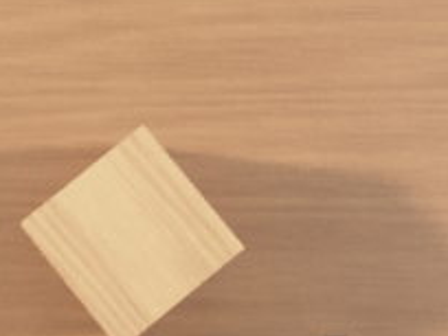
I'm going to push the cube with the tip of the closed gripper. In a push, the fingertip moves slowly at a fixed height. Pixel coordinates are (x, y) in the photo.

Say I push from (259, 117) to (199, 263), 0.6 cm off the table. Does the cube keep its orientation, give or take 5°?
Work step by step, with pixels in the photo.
In the photo, it goes mostly down.
The center of mass is at (123, 236). Projected to the push's height, it's at (118, 237).
The push's line passes right of the center of mass.
Pushing down, right of the center of mass, turns it clockwise.
Answer: No
